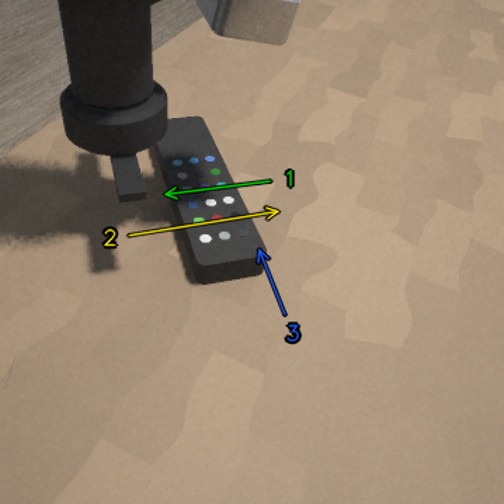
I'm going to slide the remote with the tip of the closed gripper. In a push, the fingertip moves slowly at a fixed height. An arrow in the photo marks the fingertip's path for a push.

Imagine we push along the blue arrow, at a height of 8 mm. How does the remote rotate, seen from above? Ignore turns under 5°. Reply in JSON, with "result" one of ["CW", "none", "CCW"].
{"result": "none"}
